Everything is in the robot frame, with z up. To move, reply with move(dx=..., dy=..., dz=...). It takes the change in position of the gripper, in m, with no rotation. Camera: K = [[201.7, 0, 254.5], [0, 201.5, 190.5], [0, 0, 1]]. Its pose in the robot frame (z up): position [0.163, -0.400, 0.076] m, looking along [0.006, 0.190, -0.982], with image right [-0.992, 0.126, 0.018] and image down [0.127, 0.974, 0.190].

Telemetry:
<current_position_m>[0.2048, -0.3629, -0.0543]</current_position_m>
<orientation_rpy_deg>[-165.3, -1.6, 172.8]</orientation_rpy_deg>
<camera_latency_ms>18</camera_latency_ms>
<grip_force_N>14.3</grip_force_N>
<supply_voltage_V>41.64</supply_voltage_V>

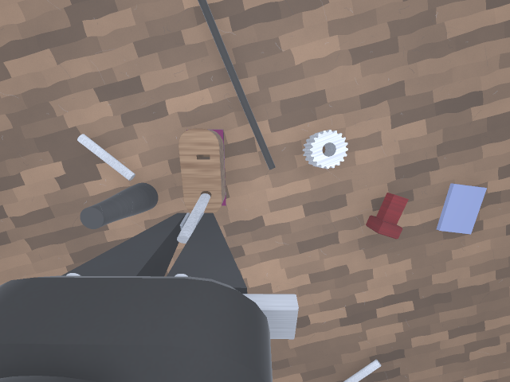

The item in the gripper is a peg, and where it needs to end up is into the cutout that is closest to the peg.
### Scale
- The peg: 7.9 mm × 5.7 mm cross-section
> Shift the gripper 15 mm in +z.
move(dx=0.0000, dy=0.0000, dz=0.0150)
